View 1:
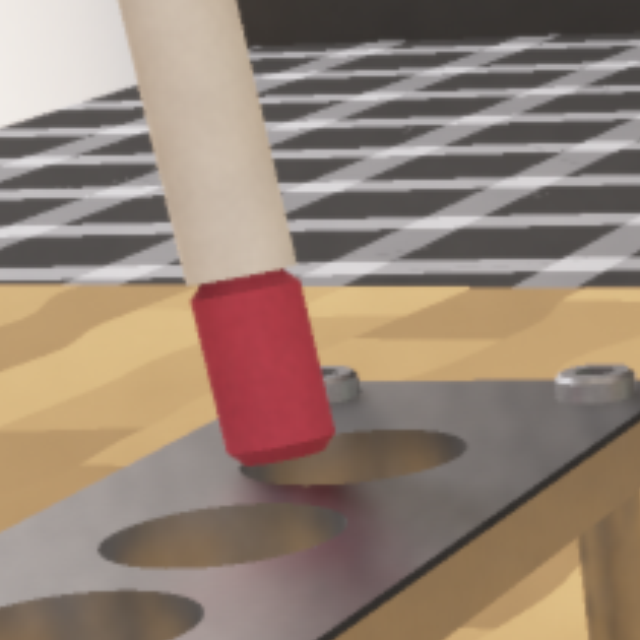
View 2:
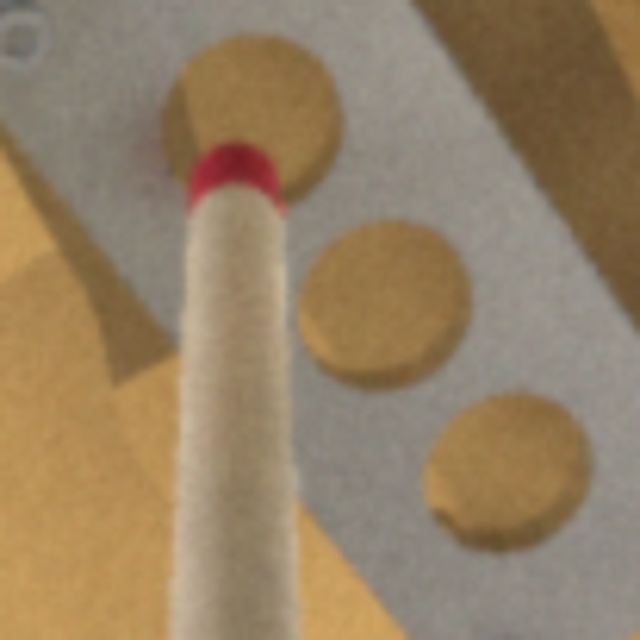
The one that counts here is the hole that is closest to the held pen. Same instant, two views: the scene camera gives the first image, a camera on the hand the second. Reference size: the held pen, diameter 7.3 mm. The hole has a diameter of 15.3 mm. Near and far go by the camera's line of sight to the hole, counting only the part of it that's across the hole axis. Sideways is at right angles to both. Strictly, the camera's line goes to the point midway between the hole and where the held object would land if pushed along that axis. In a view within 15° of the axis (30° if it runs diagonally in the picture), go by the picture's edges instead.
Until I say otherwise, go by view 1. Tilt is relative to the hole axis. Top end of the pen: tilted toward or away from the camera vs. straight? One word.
away
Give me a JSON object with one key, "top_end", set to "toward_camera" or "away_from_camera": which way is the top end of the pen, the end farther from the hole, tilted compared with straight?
{"top_end": "away_from_camera"}
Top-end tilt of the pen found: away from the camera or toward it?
The top end is tilted 8° away from the camera.
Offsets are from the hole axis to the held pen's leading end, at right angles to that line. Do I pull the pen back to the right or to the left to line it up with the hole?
right
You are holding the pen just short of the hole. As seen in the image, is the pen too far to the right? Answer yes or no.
No
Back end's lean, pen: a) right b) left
b
